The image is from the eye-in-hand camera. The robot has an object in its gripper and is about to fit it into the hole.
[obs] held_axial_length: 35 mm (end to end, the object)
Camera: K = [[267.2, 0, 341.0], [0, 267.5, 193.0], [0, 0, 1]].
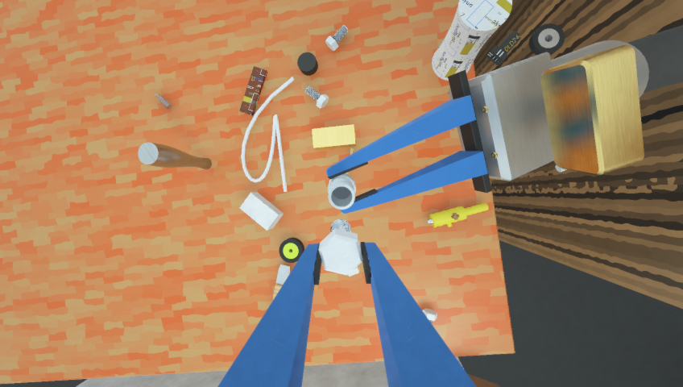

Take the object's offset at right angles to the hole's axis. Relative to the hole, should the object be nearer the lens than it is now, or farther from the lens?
Nearer
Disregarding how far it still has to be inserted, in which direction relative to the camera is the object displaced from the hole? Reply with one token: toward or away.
away
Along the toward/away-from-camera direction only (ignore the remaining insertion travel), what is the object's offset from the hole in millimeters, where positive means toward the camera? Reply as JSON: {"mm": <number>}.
{"mm": -14.6}
